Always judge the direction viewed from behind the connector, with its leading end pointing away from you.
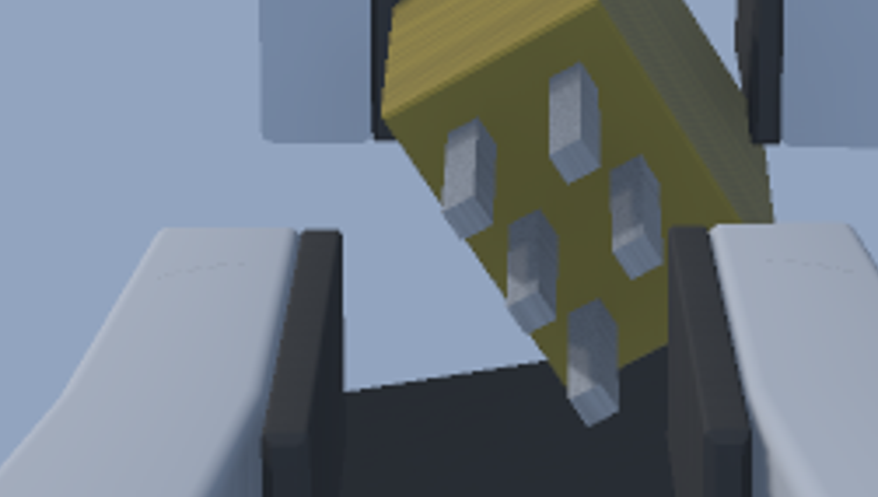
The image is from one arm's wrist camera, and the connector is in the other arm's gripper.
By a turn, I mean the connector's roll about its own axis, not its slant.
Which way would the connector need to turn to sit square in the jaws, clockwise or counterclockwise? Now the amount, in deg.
30.9 deg counterclockwise
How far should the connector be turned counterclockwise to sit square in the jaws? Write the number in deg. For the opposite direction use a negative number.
+30.9
